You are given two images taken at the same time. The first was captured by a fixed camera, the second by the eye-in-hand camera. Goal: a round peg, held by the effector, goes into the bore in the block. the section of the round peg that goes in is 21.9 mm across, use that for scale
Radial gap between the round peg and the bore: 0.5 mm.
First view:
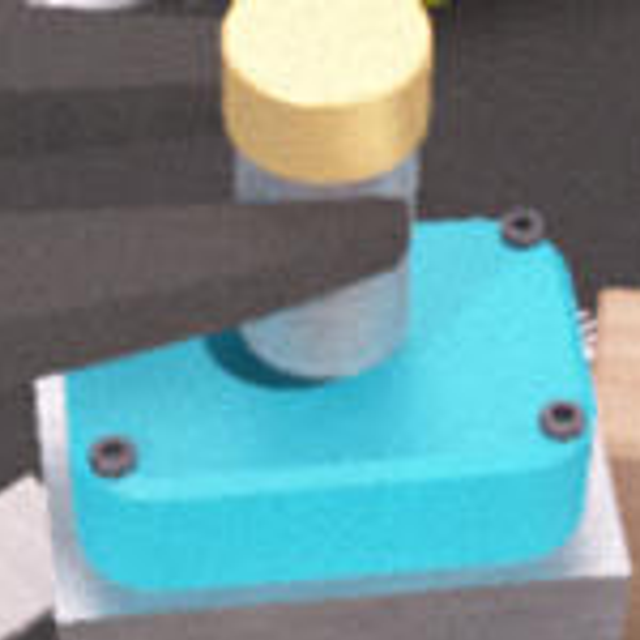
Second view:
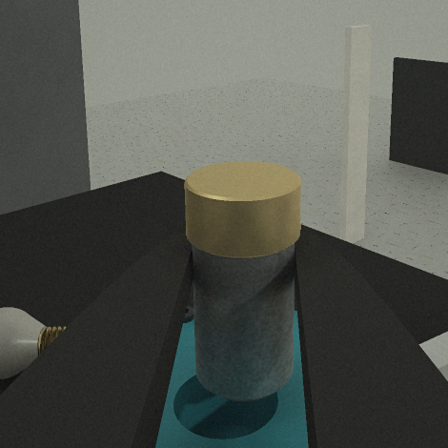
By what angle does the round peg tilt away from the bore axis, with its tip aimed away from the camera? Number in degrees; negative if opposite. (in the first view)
0
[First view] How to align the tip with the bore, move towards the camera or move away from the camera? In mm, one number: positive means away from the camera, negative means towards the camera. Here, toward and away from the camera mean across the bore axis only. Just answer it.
3.5
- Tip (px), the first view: (324, 327)
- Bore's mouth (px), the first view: (288, 327)
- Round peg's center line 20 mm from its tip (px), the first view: (325, 208)
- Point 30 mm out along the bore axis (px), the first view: (287, 146)
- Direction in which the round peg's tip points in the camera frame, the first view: [0.01, 0.55, 0.84]
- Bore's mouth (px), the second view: (226, 400)
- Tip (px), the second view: (244, 374)
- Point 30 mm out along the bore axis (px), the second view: (224, 274)
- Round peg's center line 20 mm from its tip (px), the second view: (244, 293)
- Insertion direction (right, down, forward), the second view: [0.00, 0.98, 0.21]
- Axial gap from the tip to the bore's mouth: 3.3 mm
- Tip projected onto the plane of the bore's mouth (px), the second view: (244, 387)
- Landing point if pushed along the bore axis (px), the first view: (324, 346)
